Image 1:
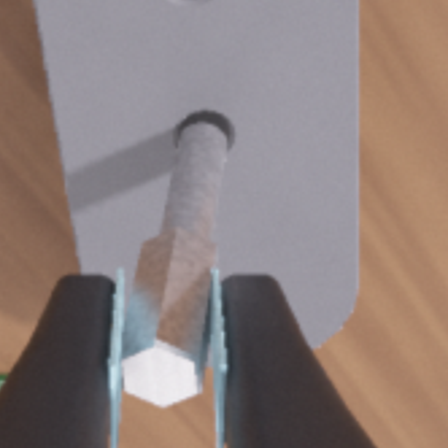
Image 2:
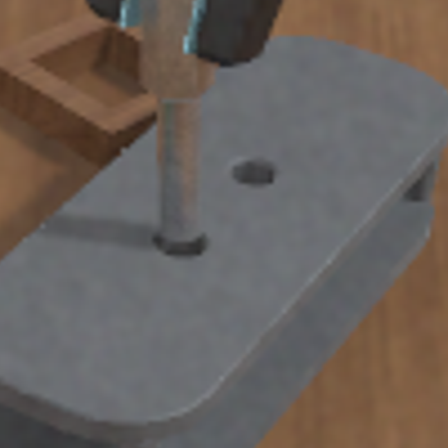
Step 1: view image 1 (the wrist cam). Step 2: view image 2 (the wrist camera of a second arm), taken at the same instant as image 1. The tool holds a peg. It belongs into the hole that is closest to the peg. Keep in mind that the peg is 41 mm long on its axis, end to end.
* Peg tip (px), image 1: x=203, y=143
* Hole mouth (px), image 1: x=203, y=135
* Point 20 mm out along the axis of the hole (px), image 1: x=209, y=237
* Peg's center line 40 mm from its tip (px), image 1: x=160, y=368
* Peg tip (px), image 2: x=181, y=231
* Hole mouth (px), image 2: x=180, y=241
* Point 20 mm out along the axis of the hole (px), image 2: x=195, y=119
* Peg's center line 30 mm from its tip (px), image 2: x=177, y=33
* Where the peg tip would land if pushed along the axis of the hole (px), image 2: x=179, y=240
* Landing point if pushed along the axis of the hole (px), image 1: x=202, y=135
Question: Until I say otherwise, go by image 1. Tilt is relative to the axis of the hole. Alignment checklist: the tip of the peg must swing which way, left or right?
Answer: left
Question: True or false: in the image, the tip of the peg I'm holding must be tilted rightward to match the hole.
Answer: False
